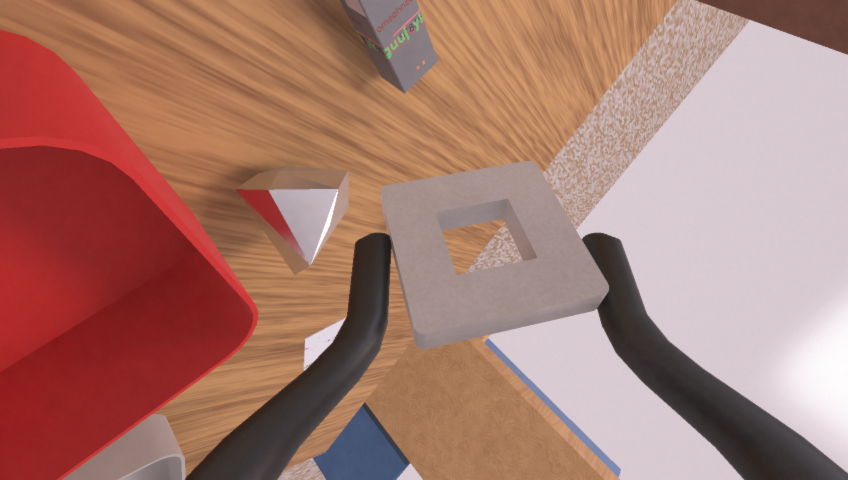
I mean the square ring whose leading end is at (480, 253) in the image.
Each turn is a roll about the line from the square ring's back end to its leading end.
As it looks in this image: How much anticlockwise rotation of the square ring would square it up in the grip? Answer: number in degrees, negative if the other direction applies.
-13
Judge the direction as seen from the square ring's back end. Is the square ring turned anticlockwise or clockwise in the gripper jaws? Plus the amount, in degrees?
Anticlockwise, 13°
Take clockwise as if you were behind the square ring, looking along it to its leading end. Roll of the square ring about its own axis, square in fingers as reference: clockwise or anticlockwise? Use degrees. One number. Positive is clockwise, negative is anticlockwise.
-13
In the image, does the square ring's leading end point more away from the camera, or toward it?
Away
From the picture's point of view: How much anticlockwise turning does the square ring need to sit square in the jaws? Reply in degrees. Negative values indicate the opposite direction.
-13
